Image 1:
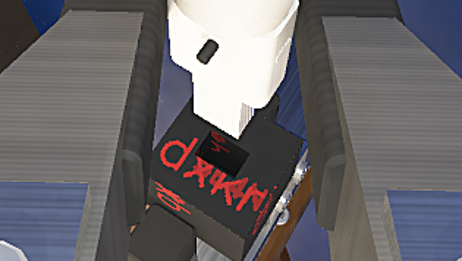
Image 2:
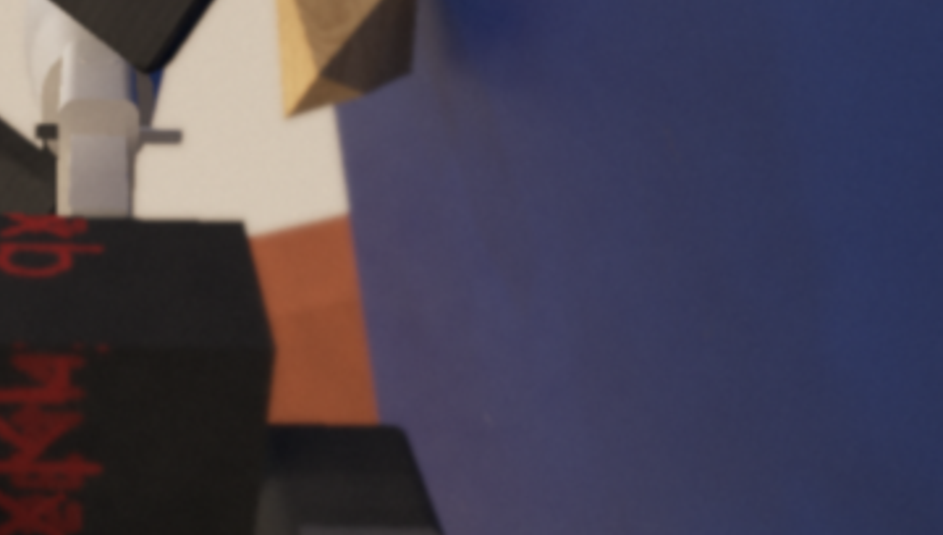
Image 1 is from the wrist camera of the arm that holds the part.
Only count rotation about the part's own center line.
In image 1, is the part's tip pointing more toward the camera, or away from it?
Away
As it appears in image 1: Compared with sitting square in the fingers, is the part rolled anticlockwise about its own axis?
No
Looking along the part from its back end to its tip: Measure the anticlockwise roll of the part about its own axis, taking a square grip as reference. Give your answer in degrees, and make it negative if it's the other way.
-31
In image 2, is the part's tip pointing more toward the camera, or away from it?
Toward
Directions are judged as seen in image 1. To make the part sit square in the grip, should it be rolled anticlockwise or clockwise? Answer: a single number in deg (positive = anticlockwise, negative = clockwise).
31
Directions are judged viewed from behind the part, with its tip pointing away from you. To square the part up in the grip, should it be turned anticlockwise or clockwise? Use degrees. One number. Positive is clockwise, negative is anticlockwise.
-31
